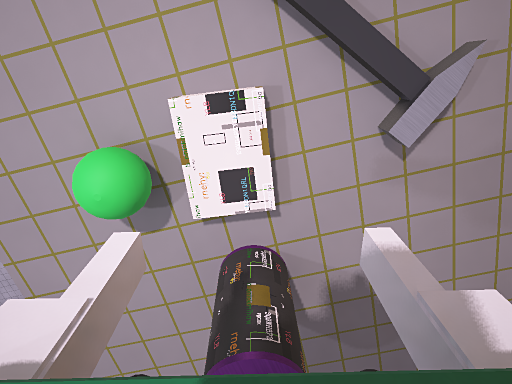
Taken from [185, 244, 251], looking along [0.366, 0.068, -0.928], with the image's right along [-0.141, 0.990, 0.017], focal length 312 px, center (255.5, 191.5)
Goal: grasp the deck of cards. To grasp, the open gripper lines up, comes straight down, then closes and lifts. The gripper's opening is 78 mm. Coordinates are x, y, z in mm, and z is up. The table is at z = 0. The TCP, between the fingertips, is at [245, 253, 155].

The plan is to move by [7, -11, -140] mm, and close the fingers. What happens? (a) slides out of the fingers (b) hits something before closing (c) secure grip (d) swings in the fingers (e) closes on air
b

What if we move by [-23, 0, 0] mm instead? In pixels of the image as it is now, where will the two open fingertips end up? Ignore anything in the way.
[144, 189] and [380, 186]

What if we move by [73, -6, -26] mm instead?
[146, 341] and [297, 338]
